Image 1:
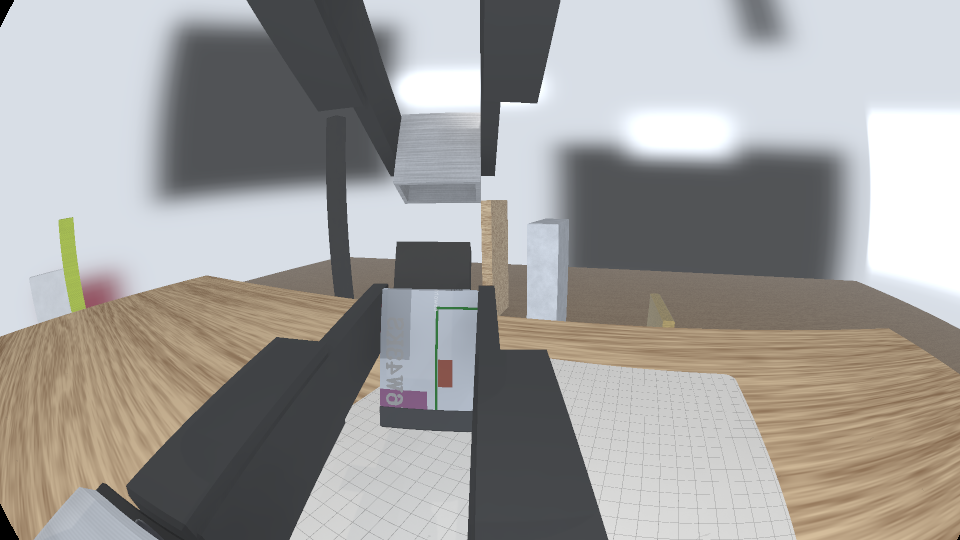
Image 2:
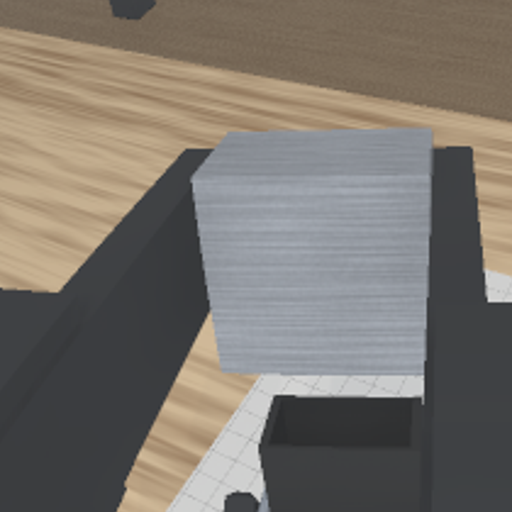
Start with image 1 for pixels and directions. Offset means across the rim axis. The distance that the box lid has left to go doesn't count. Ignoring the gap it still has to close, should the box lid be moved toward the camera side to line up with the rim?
No
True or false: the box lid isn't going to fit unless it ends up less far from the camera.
False
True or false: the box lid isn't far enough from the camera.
True
